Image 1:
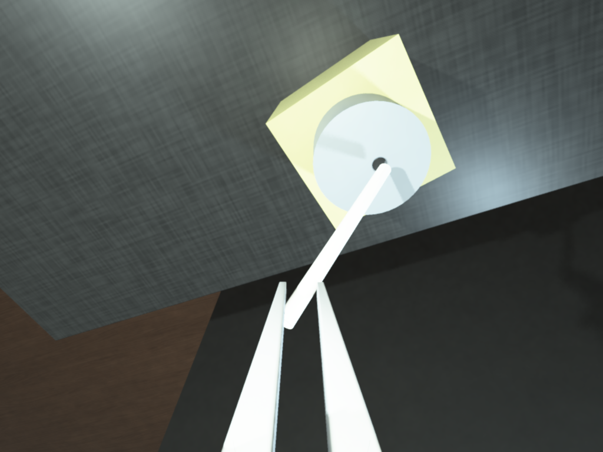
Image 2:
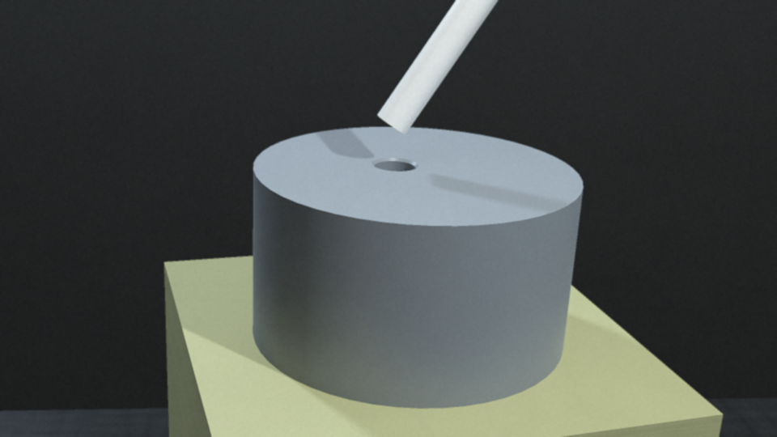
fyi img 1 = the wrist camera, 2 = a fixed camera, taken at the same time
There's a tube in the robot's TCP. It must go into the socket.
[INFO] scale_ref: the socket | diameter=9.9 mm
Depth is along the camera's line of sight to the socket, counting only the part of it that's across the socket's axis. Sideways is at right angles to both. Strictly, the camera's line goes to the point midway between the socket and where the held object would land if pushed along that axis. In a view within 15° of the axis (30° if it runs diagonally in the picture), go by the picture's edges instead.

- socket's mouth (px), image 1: (379, 164)
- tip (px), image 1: (384, 169)
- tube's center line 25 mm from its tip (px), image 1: (370, 191)
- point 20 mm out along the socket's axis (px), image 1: (385, 175)
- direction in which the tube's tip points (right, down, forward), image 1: [0.50, -0.64, 0.58]
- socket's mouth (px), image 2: (395, 164)
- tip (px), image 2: (391, 124)
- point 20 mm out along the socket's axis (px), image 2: (399, 81)
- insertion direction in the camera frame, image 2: [-0.05, 0.94, 0.34]
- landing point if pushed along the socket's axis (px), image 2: (389, 164)
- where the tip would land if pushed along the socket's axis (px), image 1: (382, 164)

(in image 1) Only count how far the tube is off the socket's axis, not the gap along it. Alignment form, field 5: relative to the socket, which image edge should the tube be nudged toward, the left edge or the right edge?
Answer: Left edge

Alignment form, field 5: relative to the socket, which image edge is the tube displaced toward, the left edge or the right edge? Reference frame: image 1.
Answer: Right edge

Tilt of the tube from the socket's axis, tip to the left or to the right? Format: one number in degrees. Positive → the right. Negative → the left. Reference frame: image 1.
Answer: 33

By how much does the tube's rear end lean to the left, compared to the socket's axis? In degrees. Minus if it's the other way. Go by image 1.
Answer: 33
